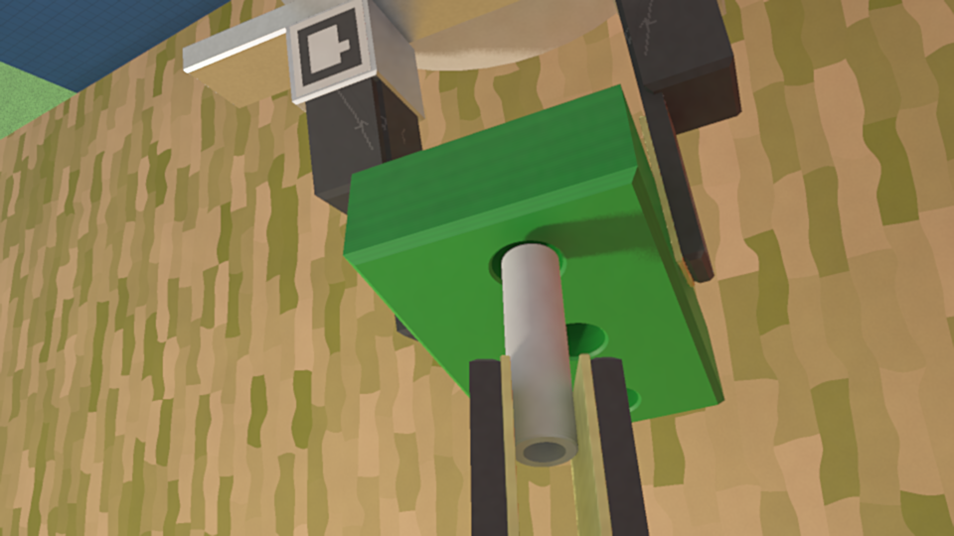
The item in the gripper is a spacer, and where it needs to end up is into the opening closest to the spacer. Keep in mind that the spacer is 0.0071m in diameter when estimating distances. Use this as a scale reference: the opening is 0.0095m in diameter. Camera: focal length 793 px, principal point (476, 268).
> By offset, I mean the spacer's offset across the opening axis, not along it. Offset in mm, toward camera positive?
4.1 mm
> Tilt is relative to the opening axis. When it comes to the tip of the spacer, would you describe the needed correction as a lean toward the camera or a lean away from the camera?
Toward
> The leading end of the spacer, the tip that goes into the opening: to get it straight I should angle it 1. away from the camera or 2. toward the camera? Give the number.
2
